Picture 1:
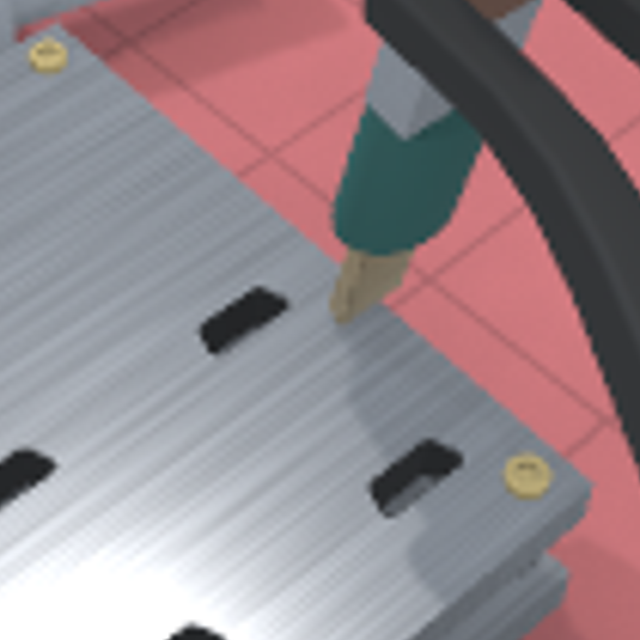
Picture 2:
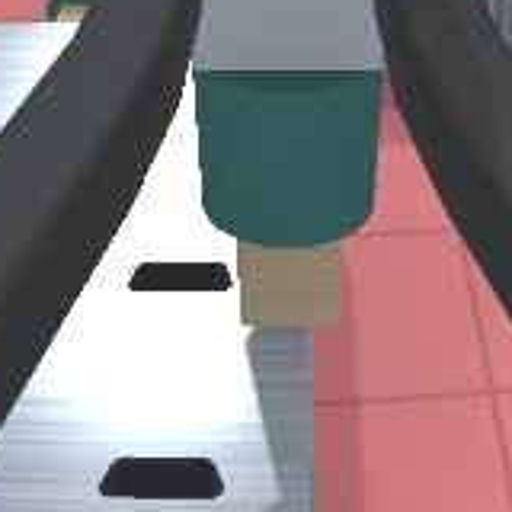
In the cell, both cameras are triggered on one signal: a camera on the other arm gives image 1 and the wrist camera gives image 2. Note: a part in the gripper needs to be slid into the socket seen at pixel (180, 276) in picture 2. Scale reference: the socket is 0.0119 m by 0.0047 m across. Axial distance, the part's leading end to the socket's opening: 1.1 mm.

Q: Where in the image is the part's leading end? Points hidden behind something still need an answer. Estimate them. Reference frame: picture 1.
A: (361, 297)
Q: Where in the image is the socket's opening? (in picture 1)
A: (241, 318)
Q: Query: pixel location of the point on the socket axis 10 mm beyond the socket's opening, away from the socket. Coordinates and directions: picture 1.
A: (240, 267)
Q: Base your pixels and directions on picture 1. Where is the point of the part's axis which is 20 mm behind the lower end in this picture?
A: (394, 206)
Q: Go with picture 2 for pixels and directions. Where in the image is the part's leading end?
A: (287, 314)
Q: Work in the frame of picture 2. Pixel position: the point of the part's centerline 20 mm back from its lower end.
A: (287, 204)
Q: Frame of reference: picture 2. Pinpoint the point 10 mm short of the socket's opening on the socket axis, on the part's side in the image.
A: (172, 213)
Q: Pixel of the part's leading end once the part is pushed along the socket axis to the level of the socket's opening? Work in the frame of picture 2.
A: (288, 321)
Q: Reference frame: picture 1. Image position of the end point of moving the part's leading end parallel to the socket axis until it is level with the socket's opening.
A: (360, 303)
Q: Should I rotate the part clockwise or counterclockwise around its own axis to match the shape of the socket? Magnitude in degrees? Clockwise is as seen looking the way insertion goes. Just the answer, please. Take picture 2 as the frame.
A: 0.2° counterclockwise
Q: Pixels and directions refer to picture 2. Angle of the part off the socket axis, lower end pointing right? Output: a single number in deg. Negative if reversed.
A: -1.2
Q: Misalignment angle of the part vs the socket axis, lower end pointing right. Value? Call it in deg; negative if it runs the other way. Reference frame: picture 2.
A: -1.2
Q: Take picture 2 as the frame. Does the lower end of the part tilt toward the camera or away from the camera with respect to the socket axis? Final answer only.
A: away
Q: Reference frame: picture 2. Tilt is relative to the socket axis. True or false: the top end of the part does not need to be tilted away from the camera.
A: False
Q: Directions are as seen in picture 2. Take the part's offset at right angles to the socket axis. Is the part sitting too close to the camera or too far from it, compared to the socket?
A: Too close
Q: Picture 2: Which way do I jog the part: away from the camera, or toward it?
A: away
